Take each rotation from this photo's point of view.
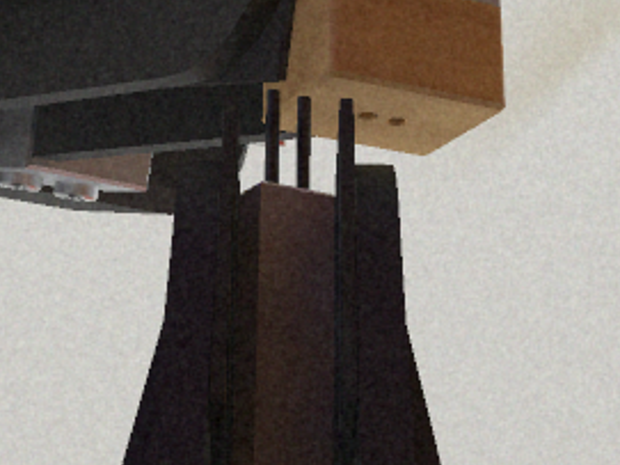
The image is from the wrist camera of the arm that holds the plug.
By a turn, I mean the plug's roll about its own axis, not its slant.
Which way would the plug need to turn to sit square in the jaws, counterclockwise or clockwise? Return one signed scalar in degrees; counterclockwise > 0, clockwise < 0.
28.8
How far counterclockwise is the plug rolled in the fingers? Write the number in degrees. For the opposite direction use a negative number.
-28.8
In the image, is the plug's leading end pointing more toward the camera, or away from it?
Away
